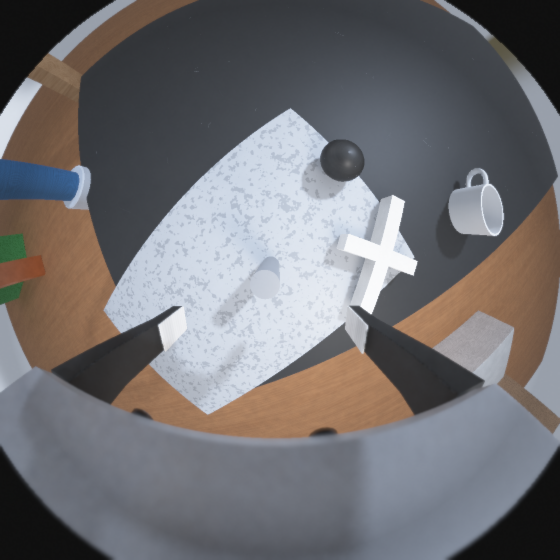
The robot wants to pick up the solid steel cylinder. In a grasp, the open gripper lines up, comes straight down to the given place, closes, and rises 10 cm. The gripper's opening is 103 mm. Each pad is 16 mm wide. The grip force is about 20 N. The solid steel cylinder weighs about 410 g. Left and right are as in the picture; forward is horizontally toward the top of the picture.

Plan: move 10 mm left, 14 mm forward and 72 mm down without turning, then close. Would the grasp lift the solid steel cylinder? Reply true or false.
true

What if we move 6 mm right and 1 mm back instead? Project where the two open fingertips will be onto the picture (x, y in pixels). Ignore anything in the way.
[193, 319] and [354, 319]

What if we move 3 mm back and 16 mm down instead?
[195, 314] and [338, 313]
